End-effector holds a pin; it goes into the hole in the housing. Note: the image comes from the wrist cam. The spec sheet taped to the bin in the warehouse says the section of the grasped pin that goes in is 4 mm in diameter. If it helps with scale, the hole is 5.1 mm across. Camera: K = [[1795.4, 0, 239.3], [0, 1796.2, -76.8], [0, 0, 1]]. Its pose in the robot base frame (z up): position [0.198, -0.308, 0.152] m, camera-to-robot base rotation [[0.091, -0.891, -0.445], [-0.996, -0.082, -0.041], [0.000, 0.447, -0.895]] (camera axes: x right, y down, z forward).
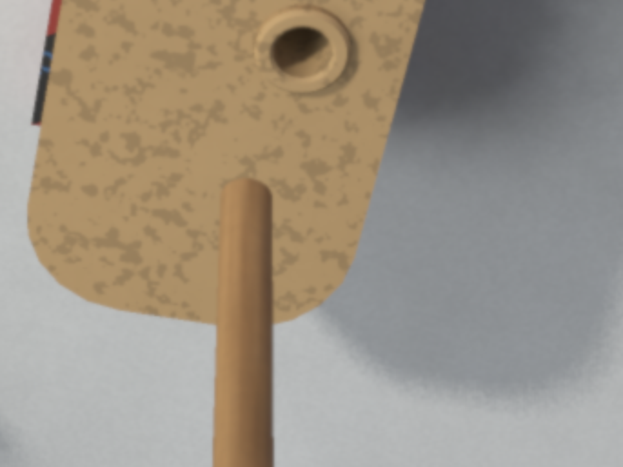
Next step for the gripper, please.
Swing the pin's back end 7° toward the viewer, pivoting on its tip. Shift the pin 5.0 mm to the right and 0.5 mm toward the viewer. Then slide it straight in.
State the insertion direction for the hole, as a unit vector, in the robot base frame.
[0.00, 0.00, -1.00]
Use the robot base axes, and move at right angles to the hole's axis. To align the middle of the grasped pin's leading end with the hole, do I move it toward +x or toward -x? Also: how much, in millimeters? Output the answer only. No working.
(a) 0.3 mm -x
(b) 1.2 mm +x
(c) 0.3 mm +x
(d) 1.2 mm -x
b
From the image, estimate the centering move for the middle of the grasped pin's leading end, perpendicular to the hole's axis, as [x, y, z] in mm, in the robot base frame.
[1.2, -4.9, 0.0]
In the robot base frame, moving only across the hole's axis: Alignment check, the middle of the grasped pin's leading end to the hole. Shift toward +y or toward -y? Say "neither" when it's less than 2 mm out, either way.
-y
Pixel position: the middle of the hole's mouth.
(302, 54)
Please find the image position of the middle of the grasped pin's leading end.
(246, 197)
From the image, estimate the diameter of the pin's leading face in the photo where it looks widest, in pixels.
52 px
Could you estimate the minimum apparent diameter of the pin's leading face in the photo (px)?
39 px
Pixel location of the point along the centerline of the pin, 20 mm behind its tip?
(243, 398)
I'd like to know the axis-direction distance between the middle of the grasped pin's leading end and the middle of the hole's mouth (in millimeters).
20.2 mm
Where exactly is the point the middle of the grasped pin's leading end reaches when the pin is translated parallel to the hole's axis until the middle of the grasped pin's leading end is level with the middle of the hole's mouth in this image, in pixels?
(245, 61)
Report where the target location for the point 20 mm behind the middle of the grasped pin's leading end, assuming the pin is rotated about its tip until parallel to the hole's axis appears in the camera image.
(247, 373)
